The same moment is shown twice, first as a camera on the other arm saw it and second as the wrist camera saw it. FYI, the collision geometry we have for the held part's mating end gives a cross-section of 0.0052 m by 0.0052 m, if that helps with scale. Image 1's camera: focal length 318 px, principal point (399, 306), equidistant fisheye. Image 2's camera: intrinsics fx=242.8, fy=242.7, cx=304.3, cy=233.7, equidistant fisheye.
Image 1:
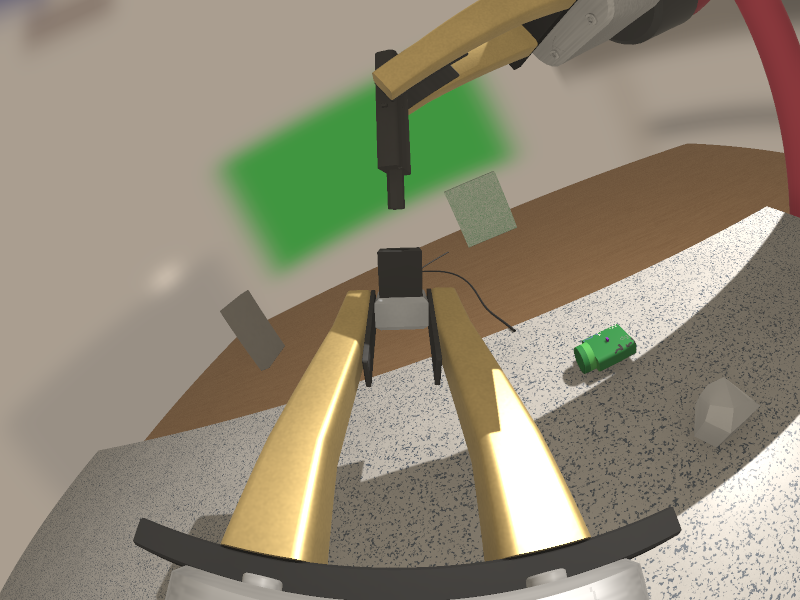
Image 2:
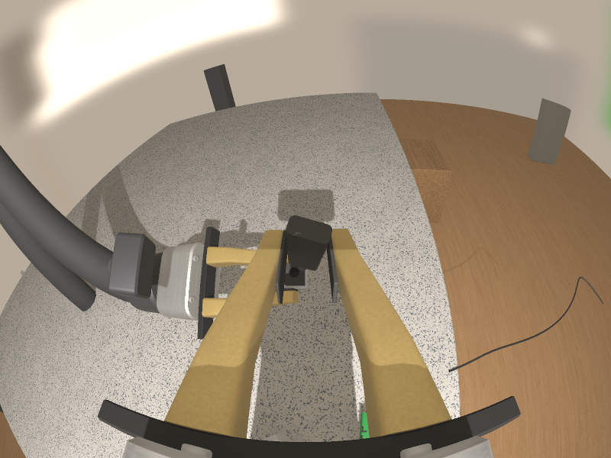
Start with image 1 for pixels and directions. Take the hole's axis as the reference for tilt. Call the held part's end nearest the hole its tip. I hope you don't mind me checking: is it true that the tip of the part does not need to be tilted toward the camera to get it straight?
Yes
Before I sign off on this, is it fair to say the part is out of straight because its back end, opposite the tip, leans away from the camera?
Yes
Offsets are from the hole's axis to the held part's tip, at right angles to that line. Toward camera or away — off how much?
5.9 mm away from the camera.
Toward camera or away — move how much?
5.9 mm toward the camera.
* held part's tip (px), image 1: (396, 208)
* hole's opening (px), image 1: (399, 249)
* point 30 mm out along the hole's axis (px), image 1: (396, 154)
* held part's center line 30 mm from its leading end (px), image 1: (393, 123)
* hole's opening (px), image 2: (294, 272)
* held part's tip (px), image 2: (302, 266)
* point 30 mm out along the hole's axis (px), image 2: (290, 259)
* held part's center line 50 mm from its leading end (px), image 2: (308, 235)
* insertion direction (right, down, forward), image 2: [0.02, 0.36, 0.93]
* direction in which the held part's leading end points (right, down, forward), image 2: [-0.05, 0.36, 0.93]
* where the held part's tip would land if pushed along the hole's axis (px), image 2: (303, 271)
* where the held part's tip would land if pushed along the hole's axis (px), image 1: (397, 247)
